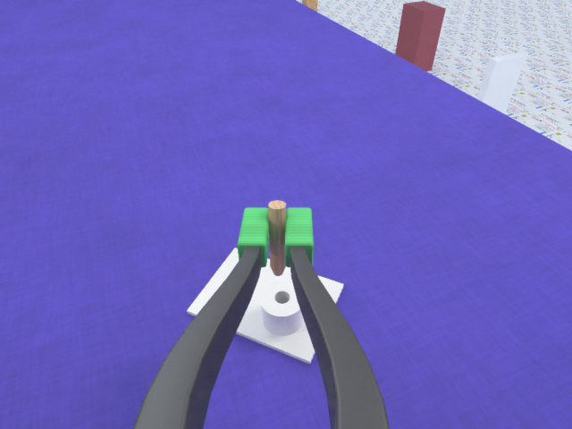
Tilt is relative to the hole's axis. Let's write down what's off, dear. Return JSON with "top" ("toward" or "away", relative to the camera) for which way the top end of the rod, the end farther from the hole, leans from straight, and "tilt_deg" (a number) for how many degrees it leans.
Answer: {"top": "away", "tilt_deg": 10}
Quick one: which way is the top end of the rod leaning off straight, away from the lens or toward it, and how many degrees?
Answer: Away from the lens, 10°
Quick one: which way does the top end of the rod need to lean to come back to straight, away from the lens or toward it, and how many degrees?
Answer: Toward the lens, 10°
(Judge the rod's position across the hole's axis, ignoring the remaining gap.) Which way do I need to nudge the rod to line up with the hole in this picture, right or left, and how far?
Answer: Right, 1.3 mm
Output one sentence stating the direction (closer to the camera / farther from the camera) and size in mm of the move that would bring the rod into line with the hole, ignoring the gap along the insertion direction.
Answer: Move it 8.8 mm farther from the camera.
